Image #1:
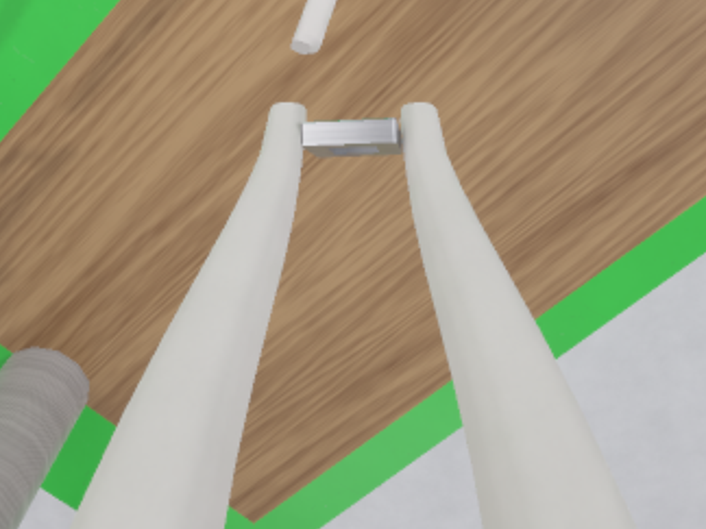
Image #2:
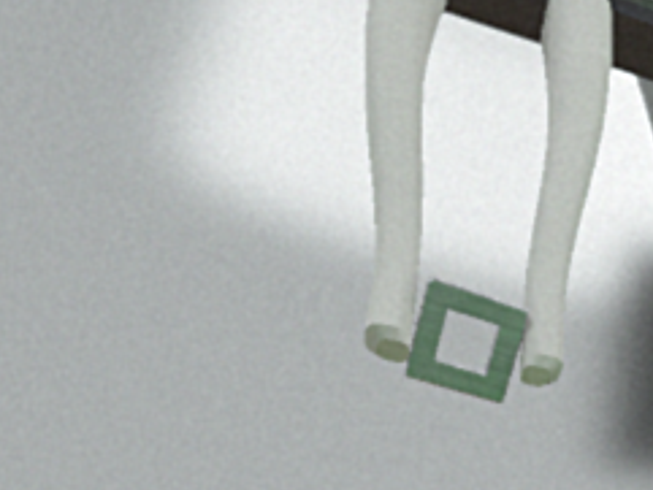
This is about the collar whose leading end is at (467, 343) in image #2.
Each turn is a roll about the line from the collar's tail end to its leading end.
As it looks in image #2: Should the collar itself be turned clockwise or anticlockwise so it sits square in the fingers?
anticlockwise
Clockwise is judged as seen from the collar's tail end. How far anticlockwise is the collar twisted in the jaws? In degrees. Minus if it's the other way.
+7
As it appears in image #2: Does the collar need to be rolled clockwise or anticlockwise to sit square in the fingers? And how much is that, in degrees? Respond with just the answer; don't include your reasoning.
7 degrees anticlockwise
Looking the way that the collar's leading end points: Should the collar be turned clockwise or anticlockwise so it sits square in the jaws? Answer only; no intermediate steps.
clockwise
